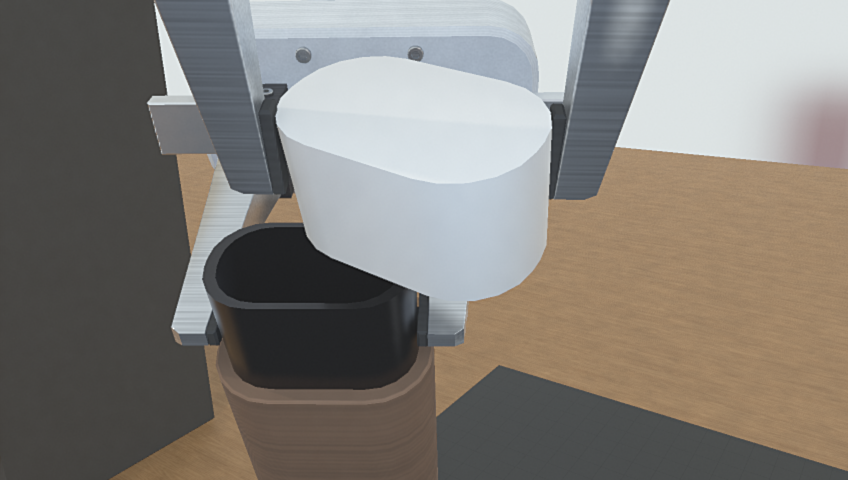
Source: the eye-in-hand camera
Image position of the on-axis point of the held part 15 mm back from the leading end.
x=414, y=161
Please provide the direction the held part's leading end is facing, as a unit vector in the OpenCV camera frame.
[0.08, 0.73, 0.68]
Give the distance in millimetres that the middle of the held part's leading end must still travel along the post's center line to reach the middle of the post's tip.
9.1 mm
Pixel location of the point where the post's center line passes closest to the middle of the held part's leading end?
x=302, y=228
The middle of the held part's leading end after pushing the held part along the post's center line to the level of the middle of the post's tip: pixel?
x=423, y=261
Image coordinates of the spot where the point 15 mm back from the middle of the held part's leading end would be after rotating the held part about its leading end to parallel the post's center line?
x=419, y=161
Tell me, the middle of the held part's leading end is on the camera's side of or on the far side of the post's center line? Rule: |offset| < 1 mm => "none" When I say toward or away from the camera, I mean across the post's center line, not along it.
camera's side
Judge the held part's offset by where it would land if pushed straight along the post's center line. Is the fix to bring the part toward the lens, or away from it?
Away from the lens, 3.4 mm.
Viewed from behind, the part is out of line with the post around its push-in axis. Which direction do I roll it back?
Counterclockwise
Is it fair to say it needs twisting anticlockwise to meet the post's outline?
Yes
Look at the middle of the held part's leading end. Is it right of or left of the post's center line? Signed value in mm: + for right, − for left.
22.1
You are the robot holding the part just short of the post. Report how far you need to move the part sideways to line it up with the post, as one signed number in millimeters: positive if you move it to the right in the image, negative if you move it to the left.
-22.1 mm
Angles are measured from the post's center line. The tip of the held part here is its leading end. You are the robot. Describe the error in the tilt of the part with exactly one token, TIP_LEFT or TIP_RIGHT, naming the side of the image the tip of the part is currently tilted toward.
TIP_RIGHT
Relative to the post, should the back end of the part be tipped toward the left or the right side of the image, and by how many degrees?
Toward the right side, 3 degrees
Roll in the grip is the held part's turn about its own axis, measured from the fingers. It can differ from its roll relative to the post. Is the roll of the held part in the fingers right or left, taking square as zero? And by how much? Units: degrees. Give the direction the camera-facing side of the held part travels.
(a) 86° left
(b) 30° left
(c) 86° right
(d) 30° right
b
